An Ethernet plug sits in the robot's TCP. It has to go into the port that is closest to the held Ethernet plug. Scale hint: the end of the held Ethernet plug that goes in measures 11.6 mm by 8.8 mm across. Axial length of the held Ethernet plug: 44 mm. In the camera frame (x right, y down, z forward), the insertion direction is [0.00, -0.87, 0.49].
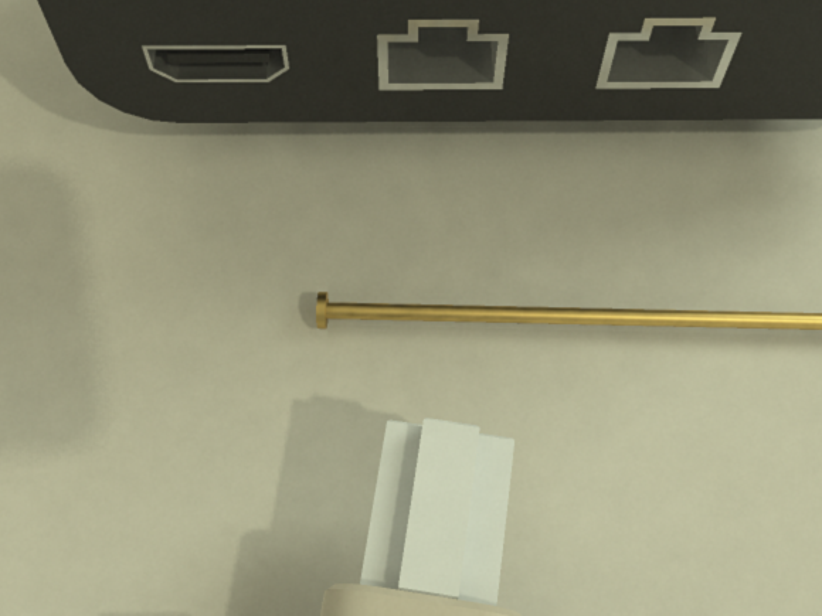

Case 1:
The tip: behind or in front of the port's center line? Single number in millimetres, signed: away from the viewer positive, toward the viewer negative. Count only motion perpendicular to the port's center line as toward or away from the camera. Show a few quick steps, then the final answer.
Tip at (449, 438), port at (441, 62)
Gap along the axis ≈ 41.7 mm
Pushed straight in, it lands at (440, 88)
Its miss has a component of 26.2 px away from the viewer
Scale that way ≈ 5.93 px/mm
Offset = 26.2 / 5.93 = 4.4 mm
=> +4.4
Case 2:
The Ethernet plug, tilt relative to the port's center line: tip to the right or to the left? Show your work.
Tip at (449, 438)
10 mm back along its center line: (434, 546)
If it were straight, that would be at (452, 546)
The difference has a component of 17.8 px to the left
At about 11.3 px/mm, that's 17.8 / 11.3 = 1.6 mm
Its rear end leans asin(1.6 / 10) = 9° that way, so its tip points to the right
=> Right
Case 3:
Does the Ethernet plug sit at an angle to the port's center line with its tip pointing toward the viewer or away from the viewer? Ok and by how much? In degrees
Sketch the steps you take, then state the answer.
If it were straight, the Ethernet plug would be seen about 70° from end-on
It's seen about 73° from end-on
Its rear end leans 73 - 70 = 3° away from the viewer, so its tip points toward the viewer
=> Toward, 3°
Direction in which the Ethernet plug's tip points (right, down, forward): [0.15, -0.89, 0.42]
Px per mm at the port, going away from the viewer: 6.1
